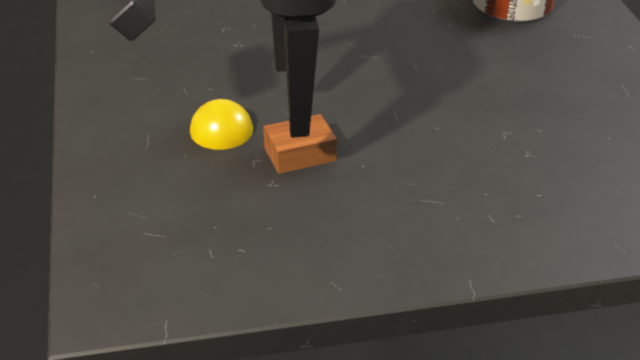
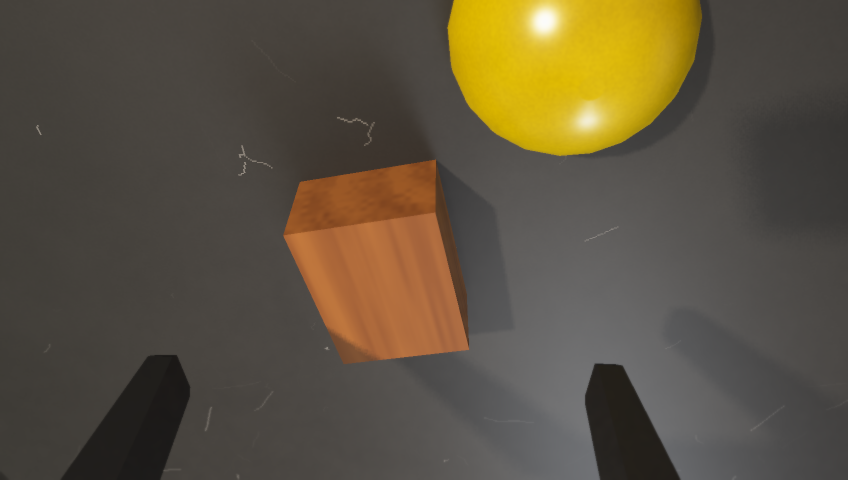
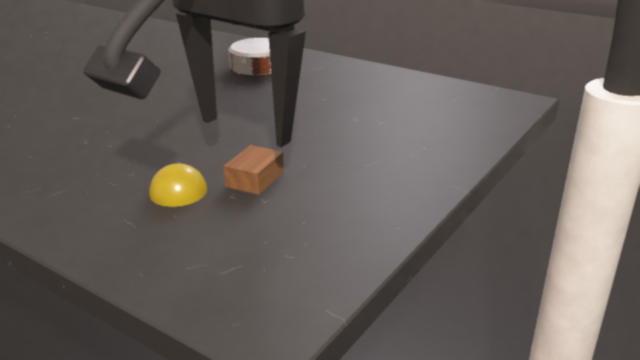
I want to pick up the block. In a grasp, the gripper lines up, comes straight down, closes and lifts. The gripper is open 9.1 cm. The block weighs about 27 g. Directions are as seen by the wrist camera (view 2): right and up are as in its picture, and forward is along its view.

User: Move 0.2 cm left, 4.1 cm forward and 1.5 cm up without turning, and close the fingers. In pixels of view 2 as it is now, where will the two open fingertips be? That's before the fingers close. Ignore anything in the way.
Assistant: (232, 288) and (543, 293)

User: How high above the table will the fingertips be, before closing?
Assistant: 1.2 cm

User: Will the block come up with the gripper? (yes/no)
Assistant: yes

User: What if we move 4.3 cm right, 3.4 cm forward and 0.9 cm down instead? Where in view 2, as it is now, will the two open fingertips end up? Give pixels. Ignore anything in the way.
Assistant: (385, 375) and (710, 381)
